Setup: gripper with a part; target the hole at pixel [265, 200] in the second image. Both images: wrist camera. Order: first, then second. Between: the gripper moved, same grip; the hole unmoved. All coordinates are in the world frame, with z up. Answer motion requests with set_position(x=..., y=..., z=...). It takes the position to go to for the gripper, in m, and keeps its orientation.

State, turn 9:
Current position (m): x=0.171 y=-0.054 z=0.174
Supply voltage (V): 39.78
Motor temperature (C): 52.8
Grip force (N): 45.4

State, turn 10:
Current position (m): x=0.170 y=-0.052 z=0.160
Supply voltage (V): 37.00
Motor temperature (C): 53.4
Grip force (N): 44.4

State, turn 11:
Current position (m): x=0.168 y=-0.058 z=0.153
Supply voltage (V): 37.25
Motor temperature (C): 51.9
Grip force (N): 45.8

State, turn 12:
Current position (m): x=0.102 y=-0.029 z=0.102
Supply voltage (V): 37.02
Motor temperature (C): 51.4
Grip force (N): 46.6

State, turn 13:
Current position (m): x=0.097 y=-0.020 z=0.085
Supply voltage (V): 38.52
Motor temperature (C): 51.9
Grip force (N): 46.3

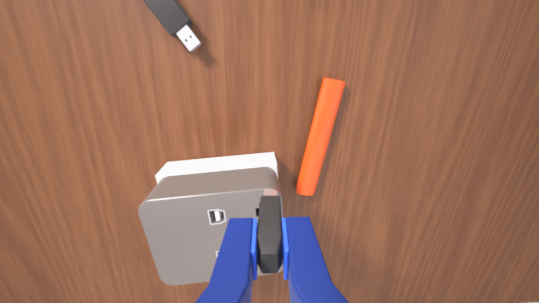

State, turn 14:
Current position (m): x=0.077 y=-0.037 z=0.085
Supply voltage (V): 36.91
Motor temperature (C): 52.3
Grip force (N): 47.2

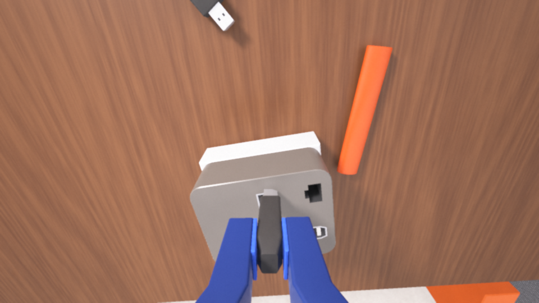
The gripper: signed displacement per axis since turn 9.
x=-0.094 y=0.017 z=-0.089
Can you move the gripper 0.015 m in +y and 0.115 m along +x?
set_position(x=0.192, y=-0.022, z=0.085)
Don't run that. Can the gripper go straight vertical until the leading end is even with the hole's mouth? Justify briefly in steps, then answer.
Now at x=0.077 y=-0.037 z=0.085
Move by x=0.000 y=0.000 z=-0.001
x: 0.077 + 0.000 = 0.077
y: -0.037 + 0.000 = -0.037
z: 0.085 - 0.001 = 0.084
Answer: set_position(x=0.077, y=-0.037, z=0.084)
